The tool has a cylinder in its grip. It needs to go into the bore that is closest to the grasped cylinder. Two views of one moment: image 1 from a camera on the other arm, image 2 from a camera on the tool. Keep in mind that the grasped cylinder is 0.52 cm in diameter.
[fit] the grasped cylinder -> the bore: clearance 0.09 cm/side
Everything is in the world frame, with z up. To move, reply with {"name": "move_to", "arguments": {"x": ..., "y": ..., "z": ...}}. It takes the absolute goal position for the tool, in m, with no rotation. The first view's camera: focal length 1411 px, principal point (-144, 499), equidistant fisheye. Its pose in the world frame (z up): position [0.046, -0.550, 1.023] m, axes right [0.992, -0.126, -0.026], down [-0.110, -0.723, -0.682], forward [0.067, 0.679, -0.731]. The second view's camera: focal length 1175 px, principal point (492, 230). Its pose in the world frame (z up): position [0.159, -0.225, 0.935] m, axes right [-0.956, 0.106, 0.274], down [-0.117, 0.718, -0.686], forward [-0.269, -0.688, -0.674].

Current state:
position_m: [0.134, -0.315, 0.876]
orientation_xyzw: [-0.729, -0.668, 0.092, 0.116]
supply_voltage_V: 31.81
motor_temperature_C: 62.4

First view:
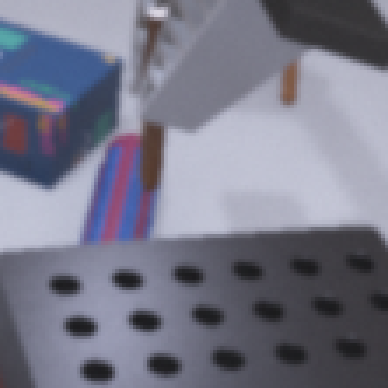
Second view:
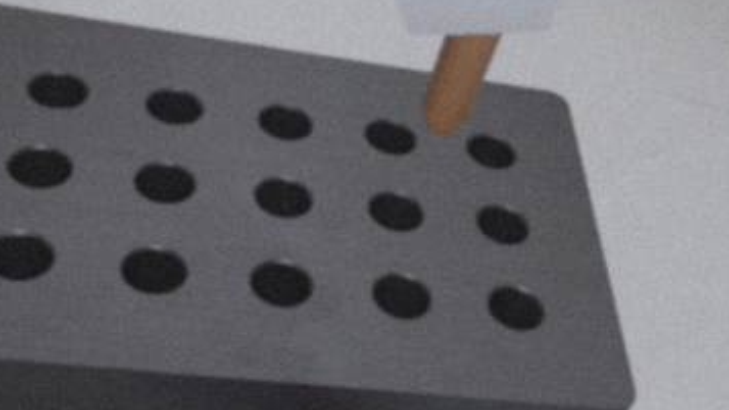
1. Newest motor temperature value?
62.4 C
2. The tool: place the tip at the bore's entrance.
{"name": "move_to", "arguments": {"x": 0.132, "y": -0.313, "z": 0.851}}
